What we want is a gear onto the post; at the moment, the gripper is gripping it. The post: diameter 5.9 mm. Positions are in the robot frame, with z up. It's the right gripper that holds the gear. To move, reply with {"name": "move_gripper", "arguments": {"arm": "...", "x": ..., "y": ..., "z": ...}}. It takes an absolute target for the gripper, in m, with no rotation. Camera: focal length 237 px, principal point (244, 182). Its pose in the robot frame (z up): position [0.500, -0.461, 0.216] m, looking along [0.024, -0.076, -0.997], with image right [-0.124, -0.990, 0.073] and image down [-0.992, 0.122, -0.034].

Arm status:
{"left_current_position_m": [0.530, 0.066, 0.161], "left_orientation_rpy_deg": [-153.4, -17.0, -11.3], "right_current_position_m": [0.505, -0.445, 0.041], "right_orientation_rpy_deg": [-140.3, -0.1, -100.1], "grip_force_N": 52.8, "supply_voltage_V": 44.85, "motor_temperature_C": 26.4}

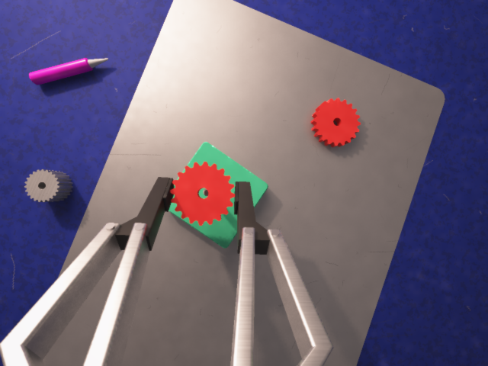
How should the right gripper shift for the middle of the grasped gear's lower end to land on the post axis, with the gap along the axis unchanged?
{"name": "move_gripper", "arguments": {"arm": "right", "x": 0.506, "y": -0.446, "z": 0.041}}
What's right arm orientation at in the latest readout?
[-140.3, -0.1, -100.1]
